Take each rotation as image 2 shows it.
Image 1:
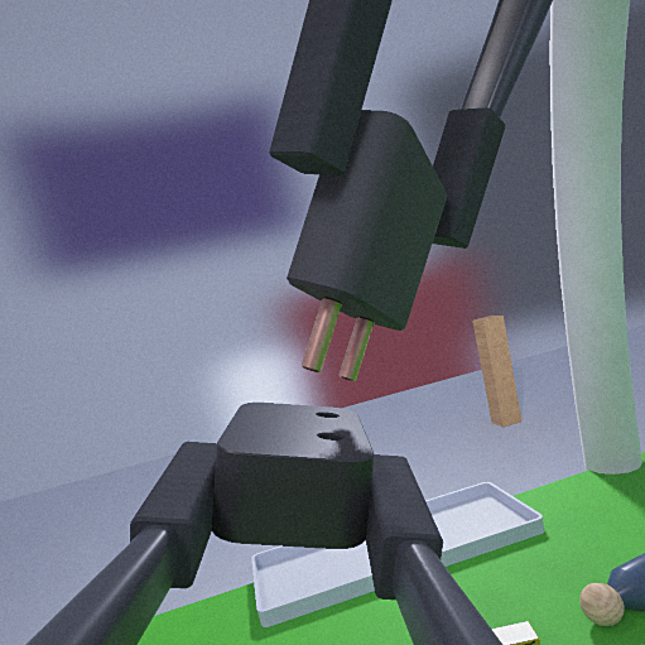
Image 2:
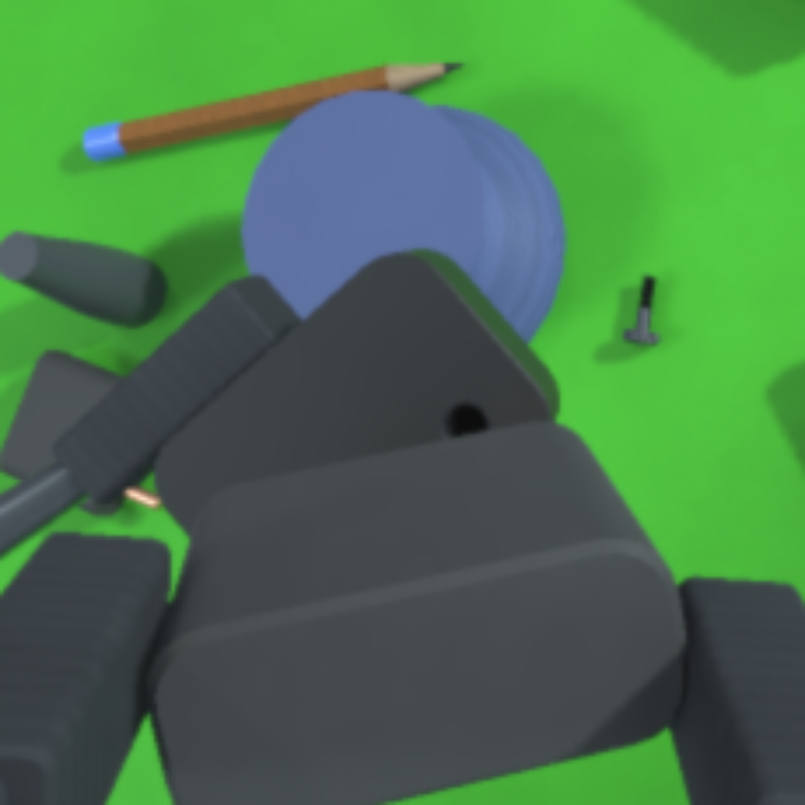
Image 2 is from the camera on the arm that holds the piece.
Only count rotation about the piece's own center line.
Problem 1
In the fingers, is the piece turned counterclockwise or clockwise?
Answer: counterclockwise
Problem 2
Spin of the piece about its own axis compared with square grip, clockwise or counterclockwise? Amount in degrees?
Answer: counterclockwise, 15°
